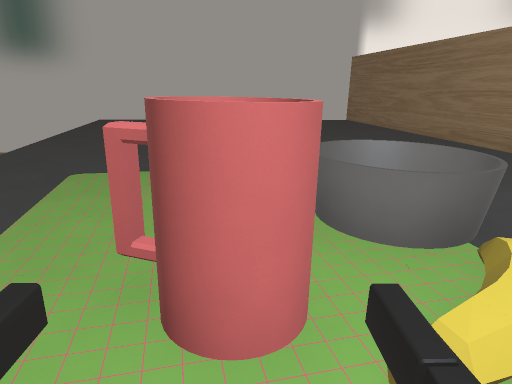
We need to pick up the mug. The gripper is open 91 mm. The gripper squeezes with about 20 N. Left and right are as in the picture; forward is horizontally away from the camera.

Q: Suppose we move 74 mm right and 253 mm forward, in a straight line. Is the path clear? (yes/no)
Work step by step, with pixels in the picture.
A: Path of the gripper's tip: [208, 303] to [316, 151]
Height above the table: 43 mm to 43 mm
After 57 mm, a finger hits the mug at [155, 216].
Answer: no

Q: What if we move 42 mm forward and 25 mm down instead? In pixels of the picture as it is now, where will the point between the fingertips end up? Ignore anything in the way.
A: [223, 293]

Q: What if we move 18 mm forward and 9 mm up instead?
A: [215, 246]
